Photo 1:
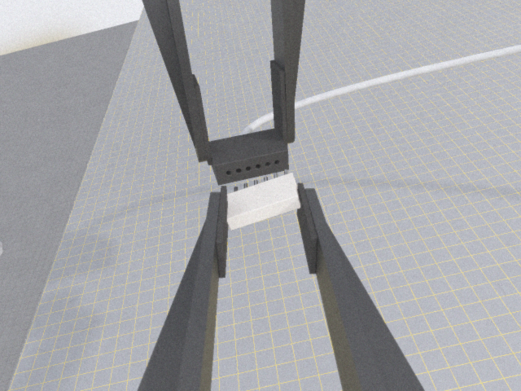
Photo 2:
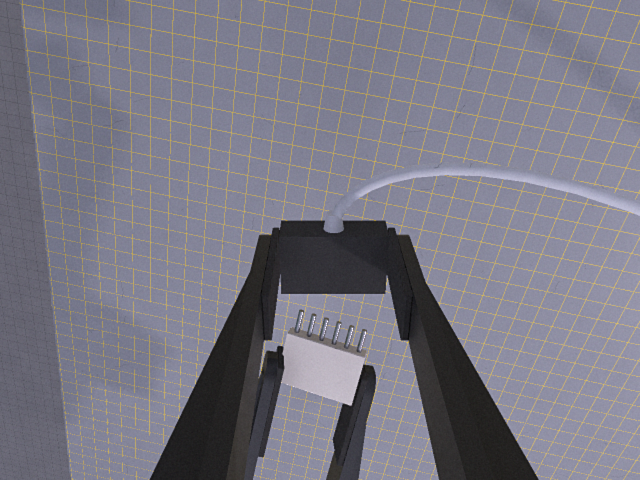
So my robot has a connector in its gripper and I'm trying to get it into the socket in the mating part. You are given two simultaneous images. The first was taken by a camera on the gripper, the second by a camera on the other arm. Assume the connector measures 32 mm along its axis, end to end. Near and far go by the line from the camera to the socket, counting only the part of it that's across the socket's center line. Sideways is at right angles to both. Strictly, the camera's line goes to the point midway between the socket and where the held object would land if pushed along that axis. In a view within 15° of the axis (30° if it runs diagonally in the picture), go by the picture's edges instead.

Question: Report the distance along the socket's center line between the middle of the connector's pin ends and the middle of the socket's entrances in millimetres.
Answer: 15 mm
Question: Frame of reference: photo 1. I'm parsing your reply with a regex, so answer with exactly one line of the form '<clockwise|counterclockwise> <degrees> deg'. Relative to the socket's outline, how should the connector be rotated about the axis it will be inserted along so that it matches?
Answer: clockwise 14 deg
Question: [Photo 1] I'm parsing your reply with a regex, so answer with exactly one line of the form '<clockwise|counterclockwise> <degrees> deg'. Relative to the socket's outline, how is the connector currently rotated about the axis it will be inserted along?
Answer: counterclockwise 14 deg
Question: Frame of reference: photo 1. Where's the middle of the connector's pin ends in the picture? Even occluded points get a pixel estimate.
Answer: (260, 179)
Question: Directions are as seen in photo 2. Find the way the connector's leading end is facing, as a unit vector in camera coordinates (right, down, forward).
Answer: [0.22, -0.92, -0.32]
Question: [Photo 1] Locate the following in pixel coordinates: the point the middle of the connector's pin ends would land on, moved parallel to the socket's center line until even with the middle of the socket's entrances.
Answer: (253, 163)
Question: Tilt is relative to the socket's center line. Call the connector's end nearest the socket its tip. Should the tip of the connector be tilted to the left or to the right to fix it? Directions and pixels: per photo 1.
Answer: The tip should be tilted to the left.
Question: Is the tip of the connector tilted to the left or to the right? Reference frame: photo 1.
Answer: The tip is tilted to the right.
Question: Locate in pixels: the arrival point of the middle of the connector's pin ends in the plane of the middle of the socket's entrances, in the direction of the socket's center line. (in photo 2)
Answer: (333, 288)
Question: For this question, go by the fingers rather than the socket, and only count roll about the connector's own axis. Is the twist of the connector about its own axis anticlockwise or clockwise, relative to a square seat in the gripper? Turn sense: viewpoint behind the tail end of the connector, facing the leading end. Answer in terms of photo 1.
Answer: anticlockwise
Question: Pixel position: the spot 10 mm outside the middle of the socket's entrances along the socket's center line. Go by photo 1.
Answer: (258, 178)
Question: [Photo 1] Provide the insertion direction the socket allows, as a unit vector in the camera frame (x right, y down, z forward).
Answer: [-0.27, -0.58, 0.77]
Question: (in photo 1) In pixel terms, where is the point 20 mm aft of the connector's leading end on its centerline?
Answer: (262, 199)
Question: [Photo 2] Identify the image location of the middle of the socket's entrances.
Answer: (332, 285)
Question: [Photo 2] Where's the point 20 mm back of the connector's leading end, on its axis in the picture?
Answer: (321, 364)
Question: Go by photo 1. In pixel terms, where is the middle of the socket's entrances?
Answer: (253, 167)
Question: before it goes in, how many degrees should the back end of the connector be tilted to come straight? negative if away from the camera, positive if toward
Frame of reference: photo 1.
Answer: -13°
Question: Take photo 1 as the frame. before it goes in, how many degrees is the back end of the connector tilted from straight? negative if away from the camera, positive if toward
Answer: +13°
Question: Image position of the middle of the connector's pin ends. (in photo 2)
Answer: (332, 320)
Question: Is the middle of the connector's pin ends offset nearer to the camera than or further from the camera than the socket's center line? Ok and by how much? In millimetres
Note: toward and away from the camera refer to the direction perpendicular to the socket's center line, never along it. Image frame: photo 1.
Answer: 2 mm nearer
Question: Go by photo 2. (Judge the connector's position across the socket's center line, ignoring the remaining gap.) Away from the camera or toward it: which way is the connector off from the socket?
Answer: toward
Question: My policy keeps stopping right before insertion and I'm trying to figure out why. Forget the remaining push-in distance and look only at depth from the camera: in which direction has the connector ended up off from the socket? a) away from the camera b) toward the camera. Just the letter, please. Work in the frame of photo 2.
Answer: b
